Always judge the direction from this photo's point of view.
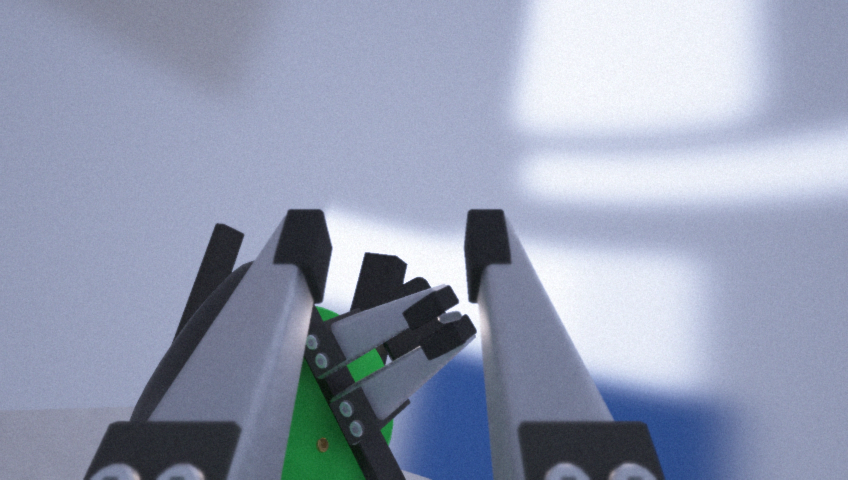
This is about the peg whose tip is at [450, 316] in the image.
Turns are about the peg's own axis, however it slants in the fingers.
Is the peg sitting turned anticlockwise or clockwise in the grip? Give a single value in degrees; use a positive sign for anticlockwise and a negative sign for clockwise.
-15
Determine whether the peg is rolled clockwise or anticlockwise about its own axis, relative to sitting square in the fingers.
Clockwise
